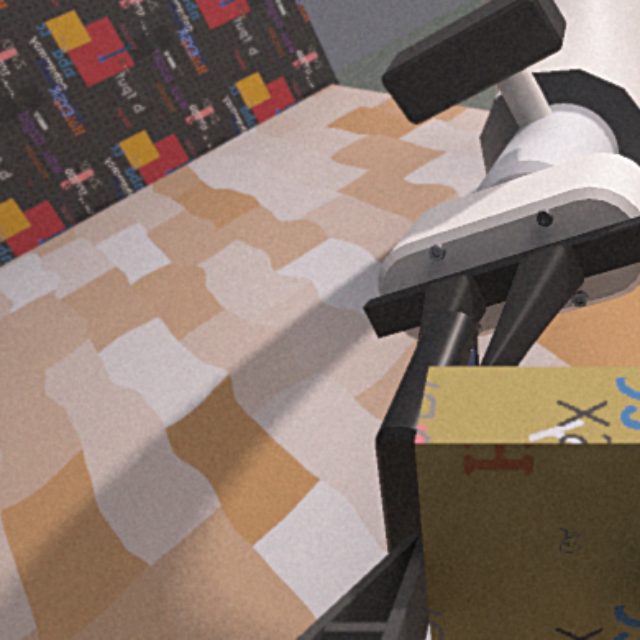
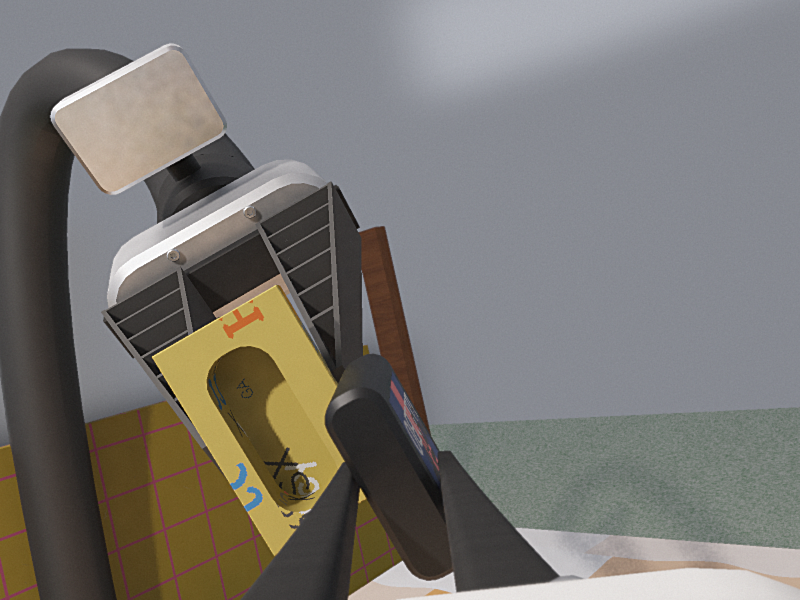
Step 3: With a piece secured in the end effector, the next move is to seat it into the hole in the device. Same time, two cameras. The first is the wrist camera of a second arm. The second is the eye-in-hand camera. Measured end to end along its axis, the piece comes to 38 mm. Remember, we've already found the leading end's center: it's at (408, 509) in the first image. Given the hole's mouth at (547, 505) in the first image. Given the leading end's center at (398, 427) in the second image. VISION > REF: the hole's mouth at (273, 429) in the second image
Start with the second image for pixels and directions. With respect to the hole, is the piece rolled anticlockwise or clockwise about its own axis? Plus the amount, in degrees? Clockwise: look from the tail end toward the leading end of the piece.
0.7° clockwise
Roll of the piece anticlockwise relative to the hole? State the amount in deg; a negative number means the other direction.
-0.7
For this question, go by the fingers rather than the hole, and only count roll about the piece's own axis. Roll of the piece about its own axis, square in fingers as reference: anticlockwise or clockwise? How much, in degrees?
23.0° anticlockwise
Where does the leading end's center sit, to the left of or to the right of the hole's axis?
right
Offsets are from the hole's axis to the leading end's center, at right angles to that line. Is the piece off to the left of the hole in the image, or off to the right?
It's off to the right.
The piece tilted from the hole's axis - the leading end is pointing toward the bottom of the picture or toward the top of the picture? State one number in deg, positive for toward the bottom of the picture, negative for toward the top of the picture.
-4.4
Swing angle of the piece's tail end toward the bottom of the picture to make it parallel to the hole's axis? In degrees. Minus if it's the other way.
-4.4
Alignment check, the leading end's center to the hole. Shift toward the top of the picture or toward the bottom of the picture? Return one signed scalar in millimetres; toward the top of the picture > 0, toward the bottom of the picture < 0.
-1.9
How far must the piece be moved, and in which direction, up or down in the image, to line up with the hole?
1.9 mm down
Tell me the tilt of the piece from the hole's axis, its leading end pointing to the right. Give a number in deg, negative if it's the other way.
7.0
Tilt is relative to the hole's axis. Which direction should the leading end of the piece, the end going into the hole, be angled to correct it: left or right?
left
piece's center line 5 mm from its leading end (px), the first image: (416, 488)
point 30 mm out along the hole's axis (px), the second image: (262, 459)
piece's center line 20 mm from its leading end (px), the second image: (397, 454)
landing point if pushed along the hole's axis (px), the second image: (393, 418)
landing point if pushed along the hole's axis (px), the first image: (399, 560)
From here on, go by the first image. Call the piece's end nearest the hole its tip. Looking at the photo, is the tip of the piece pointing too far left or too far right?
It's pointing too far left.
